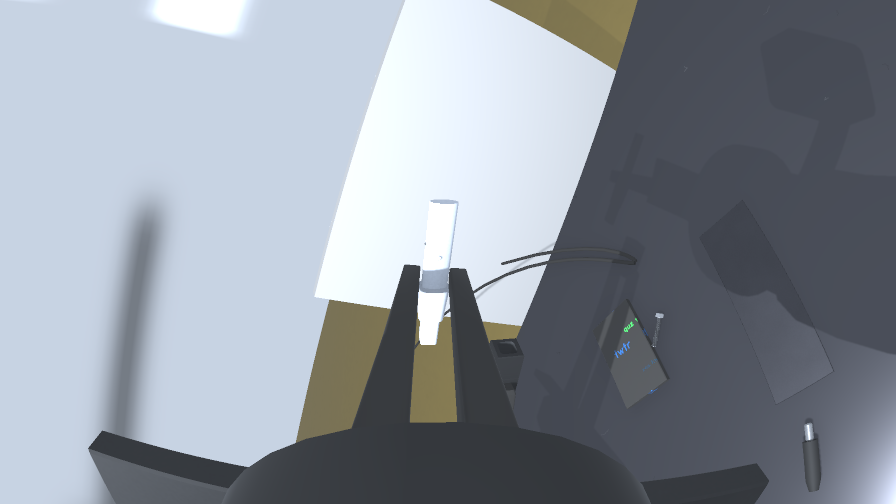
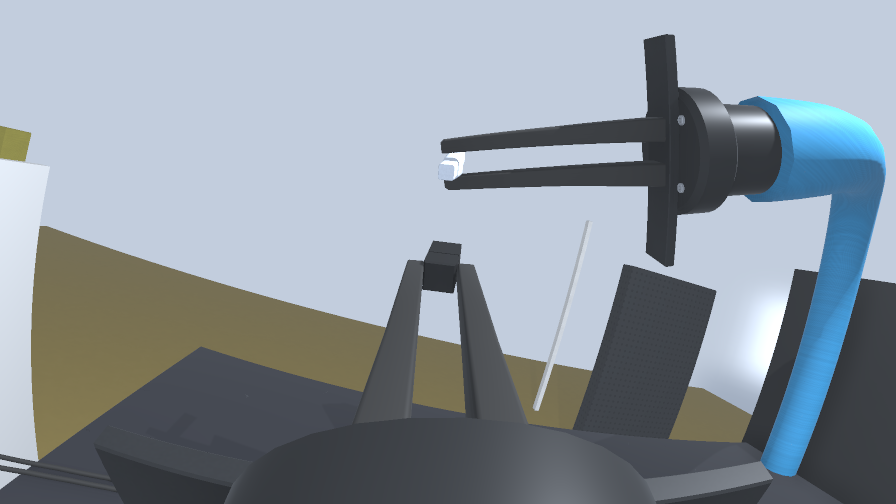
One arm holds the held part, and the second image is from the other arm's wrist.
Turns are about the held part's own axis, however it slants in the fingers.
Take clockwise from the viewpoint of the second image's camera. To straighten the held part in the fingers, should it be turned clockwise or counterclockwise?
counterclockwise
